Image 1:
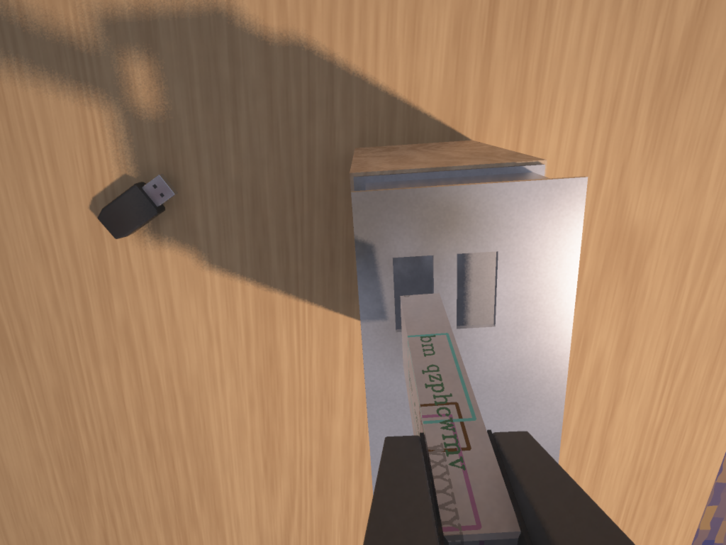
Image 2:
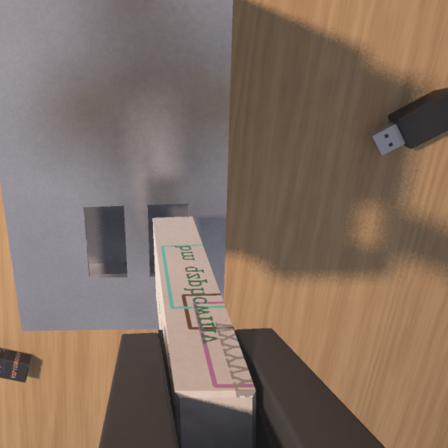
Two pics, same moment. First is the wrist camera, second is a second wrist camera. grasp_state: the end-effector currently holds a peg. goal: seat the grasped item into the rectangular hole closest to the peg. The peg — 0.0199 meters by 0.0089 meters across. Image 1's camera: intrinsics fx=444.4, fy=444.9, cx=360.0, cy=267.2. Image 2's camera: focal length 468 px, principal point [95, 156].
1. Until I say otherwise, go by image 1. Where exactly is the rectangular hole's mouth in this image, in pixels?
[414, 295]

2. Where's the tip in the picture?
[420, 329]

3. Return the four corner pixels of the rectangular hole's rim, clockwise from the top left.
[392, 257], [433, 255], [434, 330], [395, 332]

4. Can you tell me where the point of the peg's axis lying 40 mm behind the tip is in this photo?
[453, 473]

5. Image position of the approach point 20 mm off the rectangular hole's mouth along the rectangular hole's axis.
[423, 330]

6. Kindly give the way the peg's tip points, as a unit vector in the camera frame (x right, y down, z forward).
[-0.01, -0.44, 0.90]

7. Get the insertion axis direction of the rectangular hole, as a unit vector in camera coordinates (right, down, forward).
[0.01, -0.33, 0.94]

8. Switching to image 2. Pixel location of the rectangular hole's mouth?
[168, 241]

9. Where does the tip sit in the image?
[173, 256]

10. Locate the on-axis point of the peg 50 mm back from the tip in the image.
[207, 423]

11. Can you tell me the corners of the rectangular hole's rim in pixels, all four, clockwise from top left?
[147, 205], [189, 203], [188, 275], [149, 276]

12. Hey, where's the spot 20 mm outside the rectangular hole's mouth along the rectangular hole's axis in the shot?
[176, 287]

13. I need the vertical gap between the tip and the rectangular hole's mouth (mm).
13.0 mm

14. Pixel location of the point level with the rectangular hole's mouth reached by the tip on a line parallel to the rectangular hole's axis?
[168, 229]

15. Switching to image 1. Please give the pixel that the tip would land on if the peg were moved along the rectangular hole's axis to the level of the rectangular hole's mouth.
[414, 306]

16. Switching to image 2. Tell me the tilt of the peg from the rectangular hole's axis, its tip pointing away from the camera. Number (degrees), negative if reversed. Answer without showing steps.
+7

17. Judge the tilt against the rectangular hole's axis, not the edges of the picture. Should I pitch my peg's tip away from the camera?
No.

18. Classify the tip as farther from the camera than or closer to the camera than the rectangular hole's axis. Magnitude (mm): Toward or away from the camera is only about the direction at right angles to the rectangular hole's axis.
closer, 3.4 mm

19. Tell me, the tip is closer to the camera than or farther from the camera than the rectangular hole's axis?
closer

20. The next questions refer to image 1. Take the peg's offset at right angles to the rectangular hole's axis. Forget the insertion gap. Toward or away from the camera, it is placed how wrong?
Too far away from the camera

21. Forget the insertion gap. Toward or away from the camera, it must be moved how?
Toward the camera
